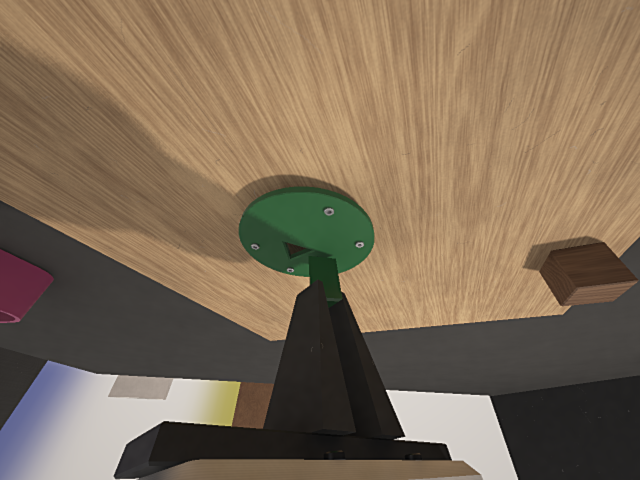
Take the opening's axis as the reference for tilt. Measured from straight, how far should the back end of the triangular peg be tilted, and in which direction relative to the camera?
10°, away from the camera
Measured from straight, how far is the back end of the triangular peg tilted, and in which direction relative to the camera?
10°, toward the camera
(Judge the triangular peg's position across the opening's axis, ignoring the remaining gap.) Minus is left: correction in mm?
-14 mm
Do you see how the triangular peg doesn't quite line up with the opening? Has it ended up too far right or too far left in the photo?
It's ended up too far right.
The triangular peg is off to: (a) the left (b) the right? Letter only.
b
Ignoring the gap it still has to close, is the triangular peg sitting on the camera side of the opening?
No
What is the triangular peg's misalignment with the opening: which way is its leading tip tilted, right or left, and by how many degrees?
Left, 5 degrees
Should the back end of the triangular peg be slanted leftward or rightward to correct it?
It should be slanted leftward.
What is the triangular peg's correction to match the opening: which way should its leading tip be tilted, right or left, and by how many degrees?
Right, 5 degrees
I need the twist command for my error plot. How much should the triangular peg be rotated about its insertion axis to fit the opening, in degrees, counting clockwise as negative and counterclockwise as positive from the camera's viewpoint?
-12°
